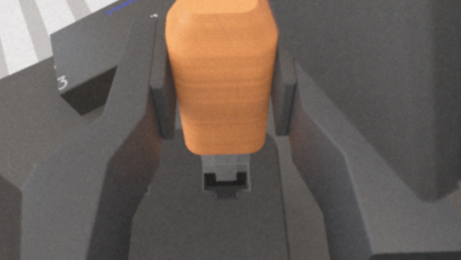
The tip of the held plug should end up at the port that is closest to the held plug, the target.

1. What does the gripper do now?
It's lined up and straight, so guide it straight in.
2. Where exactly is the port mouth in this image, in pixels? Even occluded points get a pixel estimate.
[225, 177]
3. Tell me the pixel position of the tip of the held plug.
[225, 160]
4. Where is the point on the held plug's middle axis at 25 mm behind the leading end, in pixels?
[224, 108]
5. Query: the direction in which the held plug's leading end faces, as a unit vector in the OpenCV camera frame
[0.02, 0.61, 0.79]
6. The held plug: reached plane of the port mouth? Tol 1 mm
no
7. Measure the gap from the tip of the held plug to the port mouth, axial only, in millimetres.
11.1
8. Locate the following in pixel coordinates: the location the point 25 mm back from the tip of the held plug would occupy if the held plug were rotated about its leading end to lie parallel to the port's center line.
[224, 108]
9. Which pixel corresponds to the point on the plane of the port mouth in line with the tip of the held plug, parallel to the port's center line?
[226, 178]
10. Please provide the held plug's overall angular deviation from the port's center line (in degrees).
0
